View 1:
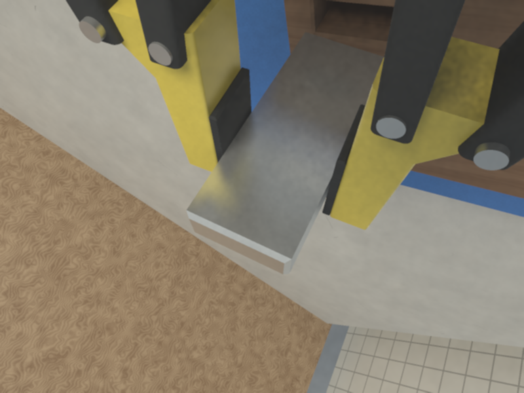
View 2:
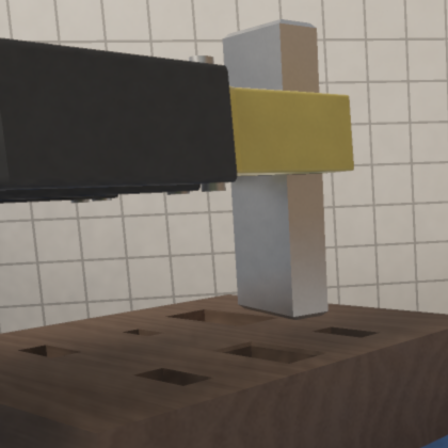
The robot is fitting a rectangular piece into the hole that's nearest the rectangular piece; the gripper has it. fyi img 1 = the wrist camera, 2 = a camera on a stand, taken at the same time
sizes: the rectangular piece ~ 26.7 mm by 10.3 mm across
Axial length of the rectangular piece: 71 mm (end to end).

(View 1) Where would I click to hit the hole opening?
(355, 22)

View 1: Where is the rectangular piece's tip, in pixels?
(344, 56)

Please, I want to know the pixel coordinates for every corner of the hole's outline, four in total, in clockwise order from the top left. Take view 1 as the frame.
(312, 0), (403, 9), (397, 44), (314, 33)

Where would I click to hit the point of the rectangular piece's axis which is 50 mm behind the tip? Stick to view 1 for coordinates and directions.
(275, 178)

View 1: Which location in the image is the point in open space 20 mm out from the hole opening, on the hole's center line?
(332, 63)

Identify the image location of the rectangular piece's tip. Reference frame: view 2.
(281, 311)

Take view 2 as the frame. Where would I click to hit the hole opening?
(268, 351)

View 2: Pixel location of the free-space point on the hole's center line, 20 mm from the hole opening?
(263, 274)

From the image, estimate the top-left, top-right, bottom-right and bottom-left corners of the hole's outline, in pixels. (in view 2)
(216, 350), (250, 342), (323, 352), (289, 362)

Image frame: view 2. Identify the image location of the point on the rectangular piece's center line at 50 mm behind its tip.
(272, 115)

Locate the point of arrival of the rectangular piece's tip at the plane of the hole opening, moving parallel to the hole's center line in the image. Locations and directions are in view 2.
(284, 347)

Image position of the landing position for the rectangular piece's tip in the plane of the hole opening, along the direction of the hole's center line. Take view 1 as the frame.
(354, 37)

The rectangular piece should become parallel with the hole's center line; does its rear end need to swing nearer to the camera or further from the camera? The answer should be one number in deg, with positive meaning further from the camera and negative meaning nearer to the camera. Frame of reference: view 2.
+1

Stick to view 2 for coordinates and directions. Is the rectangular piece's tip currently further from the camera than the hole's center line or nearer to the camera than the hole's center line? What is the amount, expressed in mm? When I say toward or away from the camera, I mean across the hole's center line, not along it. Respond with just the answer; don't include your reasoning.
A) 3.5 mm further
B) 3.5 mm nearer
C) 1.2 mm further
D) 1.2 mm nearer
A

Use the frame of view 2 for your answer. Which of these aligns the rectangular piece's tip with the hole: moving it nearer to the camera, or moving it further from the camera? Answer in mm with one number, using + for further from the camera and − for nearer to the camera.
-3.5

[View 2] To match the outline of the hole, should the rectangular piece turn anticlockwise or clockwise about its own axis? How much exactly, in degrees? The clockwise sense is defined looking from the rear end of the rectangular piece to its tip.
Anticlockwise, 10 deg

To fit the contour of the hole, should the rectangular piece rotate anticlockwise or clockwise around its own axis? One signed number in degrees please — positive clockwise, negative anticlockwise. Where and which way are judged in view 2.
-10

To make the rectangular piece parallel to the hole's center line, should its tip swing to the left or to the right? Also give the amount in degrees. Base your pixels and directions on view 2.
Right, 1 deg

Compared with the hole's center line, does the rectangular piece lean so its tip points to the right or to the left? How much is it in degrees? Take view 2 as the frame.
Left, 1 deg

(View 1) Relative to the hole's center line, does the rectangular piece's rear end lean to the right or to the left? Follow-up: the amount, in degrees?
Left, 1 deg
